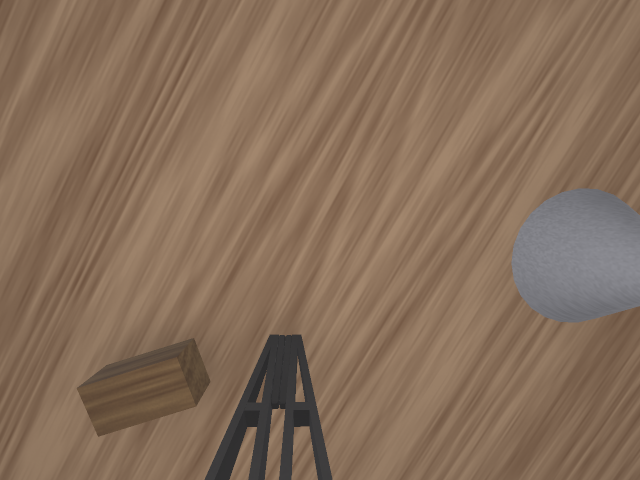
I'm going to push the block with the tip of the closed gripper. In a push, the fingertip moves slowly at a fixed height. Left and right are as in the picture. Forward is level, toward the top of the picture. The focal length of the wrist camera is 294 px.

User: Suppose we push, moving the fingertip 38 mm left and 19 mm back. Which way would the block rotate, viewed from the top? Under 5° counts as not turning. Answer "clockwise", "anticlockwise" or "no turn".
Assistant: clockwise

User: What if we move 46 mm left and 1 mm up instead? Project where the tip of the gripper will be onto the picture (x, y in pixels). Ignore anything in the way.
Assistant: (168, 341)
